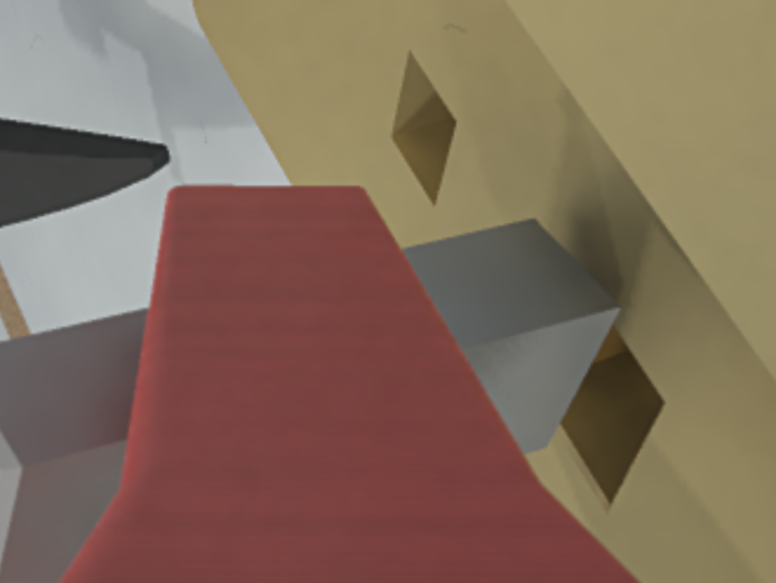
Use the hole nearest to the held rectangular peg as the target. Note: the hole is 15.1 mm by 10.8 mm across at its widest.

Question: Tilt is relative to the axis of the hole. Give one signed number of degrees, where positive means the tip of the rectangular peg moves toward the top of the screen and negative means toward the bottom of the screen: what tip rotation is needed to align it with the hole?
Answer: 3
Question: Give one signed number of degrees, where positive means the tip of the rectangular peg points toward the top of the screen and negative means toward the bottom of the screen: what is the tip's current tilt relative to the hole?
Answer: -3
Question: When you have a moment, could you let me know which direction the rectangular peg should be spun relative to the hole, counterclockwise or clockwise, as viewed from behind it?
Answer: Clockwise
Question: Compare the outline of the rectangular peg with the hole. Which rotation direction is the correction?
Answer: Clockwise
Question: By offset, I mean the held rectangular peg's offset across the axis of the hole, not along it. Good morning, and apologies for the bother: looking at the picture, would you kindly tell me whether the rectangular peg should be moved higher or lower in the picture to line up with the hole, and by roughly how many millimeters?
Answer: Lower, by 5 mm
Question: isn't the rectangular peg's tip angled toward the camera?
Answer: no
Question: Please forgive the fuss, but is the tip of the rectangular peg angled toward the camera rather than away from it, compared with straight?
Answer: No
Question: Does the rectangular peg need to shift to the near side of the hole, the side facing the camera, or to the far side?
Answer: far
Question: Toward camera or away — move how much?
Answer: 2 mm away from the camera.
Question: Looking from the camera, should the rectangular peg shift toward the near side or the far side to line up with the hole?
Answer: Far side
